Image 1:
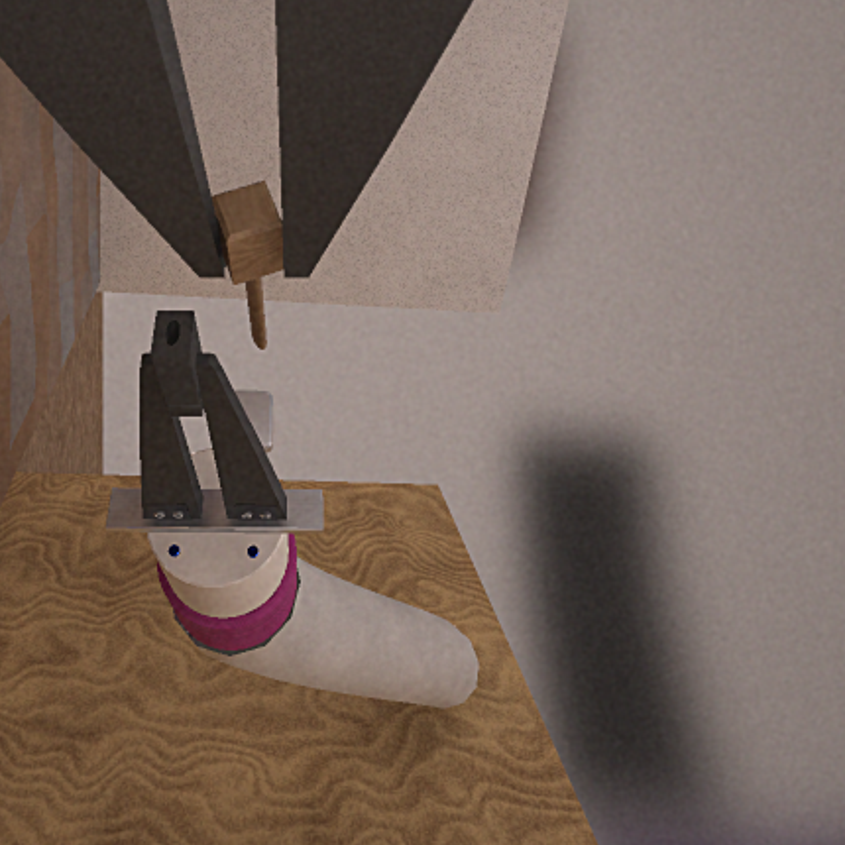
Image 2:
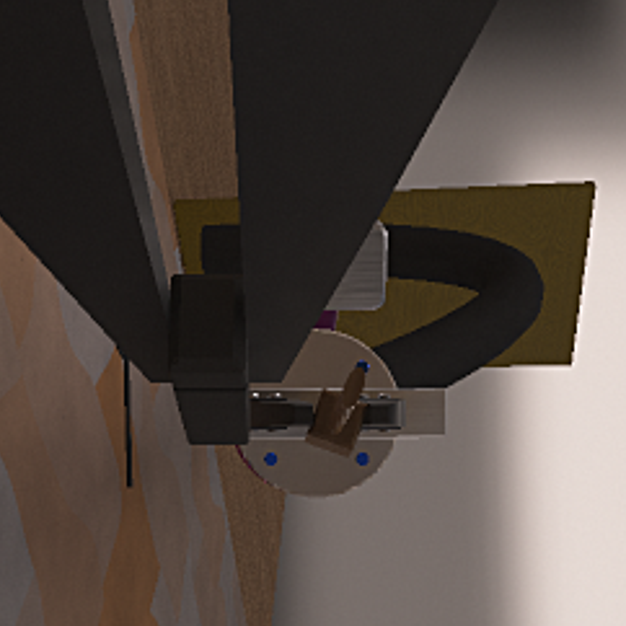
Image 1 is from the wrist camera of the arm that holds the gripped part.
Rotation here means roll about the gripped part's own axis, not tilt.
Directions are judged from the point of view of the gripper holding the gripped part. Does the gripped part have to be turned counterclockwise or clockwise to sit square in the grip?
Clockwise

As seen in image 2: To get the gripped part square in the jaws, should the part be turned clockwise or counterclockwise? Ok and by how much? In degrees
Counterclockwise, 19.9 degrees

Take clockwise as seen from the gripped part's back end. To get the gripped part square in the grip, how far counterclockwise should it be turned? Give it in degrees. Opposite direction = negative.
-19.9

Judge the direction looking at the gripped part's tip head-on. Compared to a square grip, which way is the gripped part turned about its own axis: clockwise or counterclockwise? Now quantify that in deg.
Clockwise, 19.9 degrees
